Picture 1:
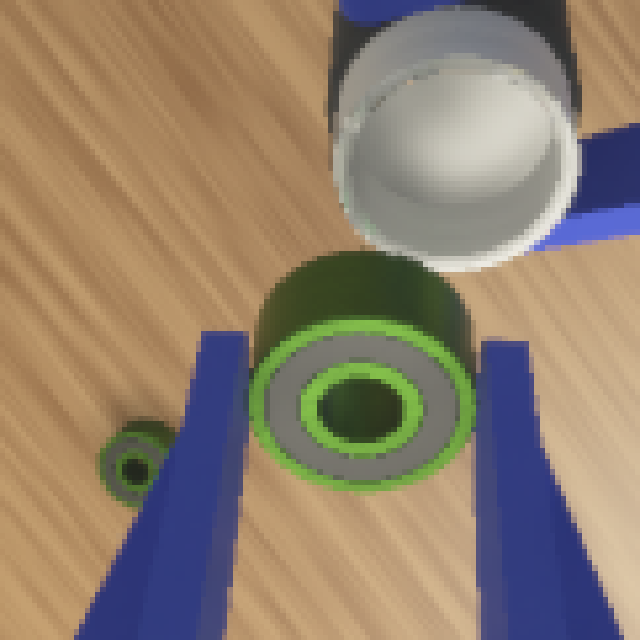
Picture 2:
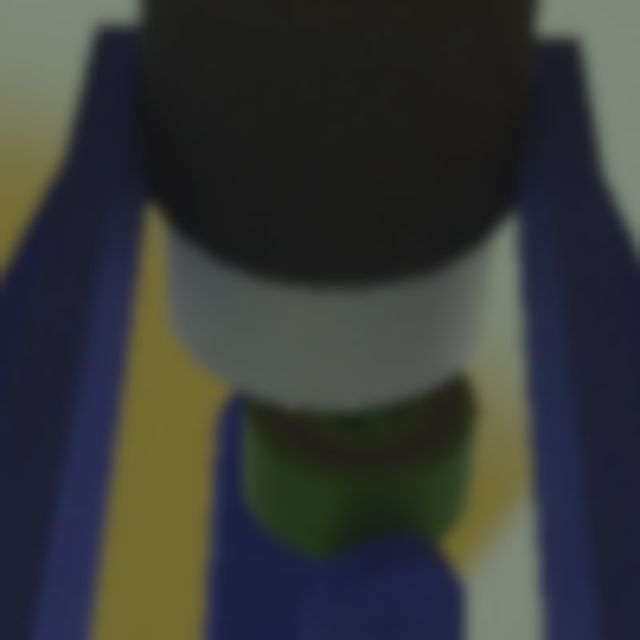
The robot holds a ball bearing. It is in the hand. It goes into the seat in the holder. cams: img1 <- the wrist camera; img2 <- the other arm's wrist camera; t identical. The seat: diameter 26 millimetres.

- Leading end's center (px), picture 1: (363, 341)
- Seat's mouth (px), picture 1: (455, 171)
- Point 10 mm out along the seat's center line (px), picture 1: (457, 217)
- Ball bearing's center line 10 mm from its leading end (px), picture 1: (361, 397)
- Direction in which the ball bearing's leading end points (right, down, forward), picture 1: [0.07, -0.67, 0.73]
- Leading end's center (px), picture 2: (360, 400)
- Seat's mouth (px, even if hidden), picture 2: (327, 303)
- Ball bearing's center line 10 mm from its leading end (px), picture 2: (357, 468)
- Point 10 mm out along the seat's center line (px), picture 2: (325, 384)
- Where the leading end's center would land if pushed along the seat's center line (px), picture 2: (369, 224)
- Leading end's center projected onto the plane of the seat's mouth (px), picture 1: (368, 227)
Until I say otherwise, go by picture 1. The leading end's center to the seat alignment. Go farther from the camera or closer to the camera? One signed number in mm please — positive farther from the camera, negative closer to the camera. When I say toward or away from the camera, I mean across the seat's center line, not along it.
-7.9
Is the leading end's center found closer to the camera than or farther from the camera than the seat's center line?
Farther
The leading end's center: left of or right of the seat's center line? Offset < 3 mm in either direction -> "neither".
Left
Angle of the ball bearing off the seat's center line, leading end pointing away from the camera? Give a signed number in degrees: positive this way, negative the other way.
0
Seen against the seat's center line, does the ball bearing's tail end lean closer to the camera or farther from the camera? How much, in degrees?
0°
